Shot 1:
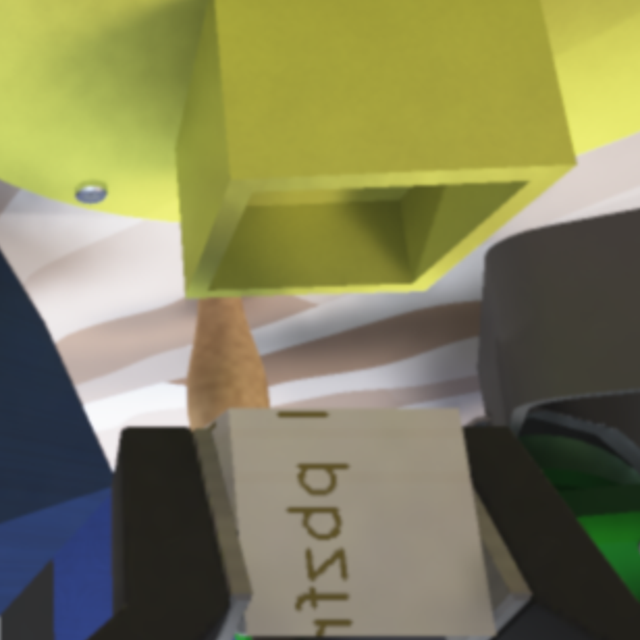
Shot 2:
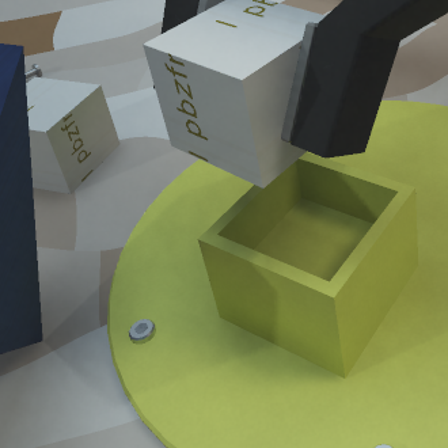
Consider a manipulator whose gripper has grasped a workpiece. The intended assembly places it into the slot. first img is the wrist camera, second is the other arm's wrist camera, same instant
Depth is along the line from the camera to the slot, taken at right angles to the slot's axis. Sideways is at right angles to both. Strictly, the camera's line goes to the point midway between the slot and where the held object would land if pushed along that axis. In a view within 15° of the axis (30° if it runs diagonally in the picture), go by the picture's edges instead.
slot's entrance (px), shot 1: (343, 244)
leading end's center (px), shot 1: (300, 430)
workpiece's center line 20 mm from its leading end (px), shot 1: (317, 596)
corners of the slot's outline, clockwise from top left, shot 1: (252, 192), (531, 180), (412, 284), (207, 290)
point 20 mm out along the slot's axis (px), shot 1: (363, 397)
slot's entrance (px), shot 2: (310, 212)
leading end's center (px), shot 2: (260, 132)
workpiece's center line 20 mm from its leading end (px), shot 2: (243, 47)
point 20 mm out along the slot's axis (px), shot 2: (299, 141)
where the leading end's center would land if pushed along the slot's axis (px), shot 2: (275, 215)
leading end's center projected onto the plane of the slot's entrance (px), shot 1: (282, 259)
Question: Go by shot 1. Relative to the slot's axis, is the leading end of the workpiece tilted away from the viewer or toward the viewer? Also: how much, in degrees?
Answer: 0°
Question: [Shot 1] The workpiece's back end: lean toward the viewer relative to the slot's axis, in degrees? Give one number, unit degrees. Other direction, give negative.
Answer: 0
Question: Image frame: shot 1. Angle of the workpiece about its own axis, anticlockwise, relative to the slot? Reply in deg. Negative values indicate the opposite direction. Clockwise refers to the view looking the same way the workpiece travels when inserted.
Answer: -5
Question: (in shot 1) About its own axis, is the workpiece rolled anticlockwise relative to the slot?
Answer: no
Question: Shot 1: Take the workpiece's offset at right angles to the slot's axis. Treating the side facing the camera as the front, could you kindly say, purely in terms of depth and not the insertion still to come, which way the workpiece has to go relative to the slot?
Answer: Toward the front
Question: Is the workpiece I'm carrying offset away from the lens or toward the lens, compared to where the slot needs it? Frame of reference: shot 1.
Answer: It's offset away from the lens.
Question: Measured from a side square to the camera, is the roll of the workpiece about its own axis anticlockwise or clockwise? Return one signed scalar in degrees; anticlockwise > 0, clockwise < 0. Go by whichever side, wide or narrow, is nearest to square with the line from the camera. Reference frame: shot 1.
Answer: -22
